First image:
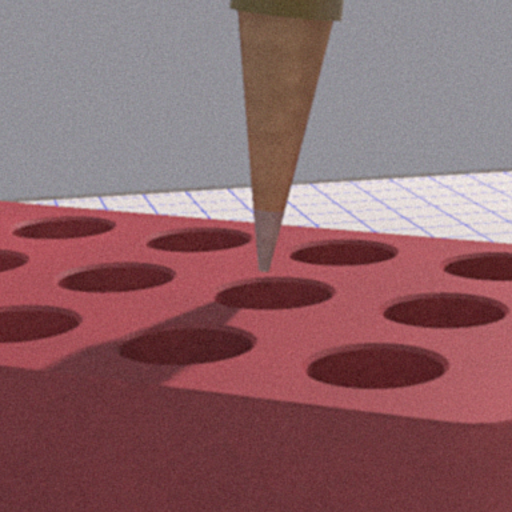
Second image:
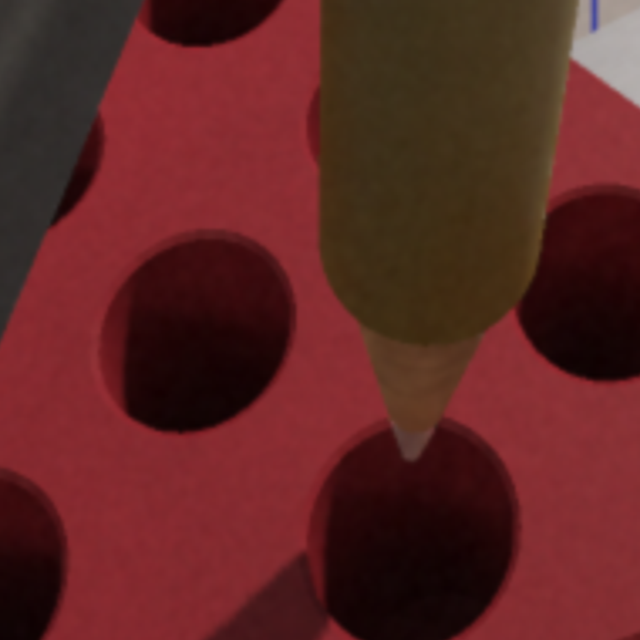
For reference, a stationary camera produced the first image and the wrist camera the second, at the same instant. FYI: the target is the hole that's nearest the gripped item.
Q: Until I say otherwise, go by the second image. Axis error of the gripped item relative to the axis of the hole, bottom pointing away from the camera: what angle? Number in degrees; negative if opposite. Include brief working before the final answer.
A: If it were straight, the gripped item would be seen about 22° from end-on
It's seen about 21° from end-on
Its top leans 22 - 21 = 1° closer to the camera, so its bottom points farther from the camera
=> 1
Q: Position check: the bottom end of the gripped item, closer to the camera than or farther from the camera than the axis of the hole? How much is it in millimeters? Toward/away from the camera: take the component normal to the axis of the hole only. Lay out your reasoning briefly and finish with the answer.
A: The second image: bottom at [411, 450], hole at [409, 530]
The first image: bottom at [263, 270], hole at [273, 292]
Let g be the gap along the axis, d the offset away from the second image's camera, and s the offset to the right in the second image
s ≈ 1.3 mm
In the second image it looks 5.3 mm out along the axis: 0.35 g + 0.94 d - 0.01 s = 5.3
In the first image it looks 3.1 mm out along the axis: 0.96 g + 0.23 d + 0.13 s = 3.1
Solving: g = 1.9 mm, d = 5.0 mm
=> Farther, 5.0 mm
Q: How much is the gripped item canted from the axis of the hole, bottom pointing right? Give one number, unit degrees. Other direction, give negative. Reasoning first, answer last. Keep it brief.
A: Bottom at [411, 450]
50 mm back along its center line: [439, 118]
If it were straight, that would be at [346, 116]
The difference has a component of 90.3 px right
At about 16.03 px/mm, that's 90.3 / 16.03 = 5.6 mm
Its top leans asin(5.6 / 50) = 6° that way, so its bottom points left
=> -6
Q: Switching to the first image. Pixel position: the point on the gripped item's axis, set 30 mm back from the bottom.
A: [282, 54]
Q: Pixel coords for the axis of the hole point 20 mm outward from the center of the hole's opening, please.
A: [268, 148]
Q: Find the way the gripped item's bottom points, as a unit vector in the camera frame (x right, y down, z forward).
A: [-0.11, 0.96, 0.27]
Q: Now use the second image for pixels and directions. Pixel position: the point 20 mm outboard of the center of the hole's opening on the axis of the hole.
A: [386, 419]
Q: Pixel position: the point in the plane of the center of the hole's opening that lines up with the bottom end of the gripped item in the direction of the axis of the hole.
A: [413, 460]
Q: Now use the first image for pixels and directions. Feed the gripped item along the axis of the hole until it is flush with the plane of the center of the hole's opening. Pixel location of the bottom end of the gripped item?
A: [264, 283]
